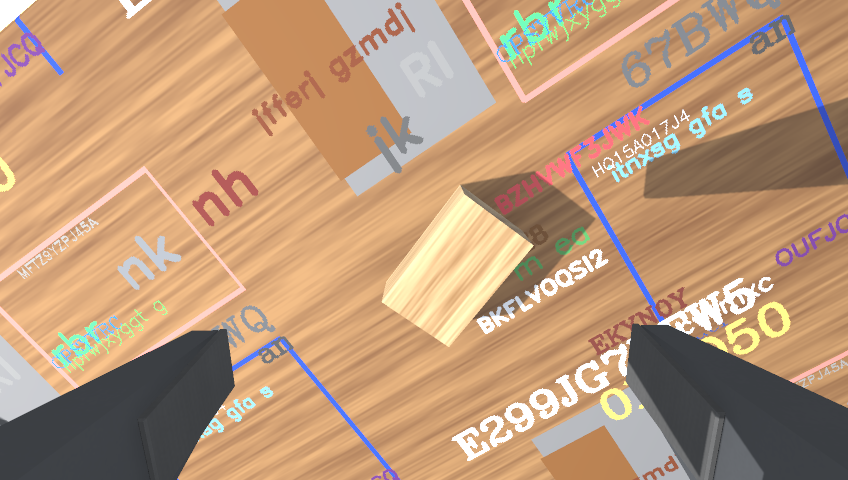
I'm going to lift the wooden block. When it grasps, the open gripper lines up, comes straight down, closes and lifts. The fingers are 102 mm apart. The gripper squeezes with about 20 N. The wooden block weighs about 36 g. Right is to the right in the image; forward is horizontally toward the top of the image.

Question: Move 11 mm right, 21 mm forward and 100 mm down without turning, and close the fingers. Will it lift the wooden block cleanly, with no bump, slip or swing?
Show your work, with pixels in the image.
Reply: Open fingertips: [339, 201] and [567, 198]
Their height above the table: 15 mm
Way in: clear.
The fingers overlap it by 11 mm from their tips.
They meet a corner or a slope.
That's too steep for friction to hold.
Answer: No.

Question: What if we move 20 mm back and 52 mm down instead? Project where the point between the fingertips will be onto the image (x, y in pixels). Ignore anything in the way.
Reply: [428, 331]

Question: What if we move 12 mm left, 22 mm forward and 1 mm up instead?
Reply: [378, 275]
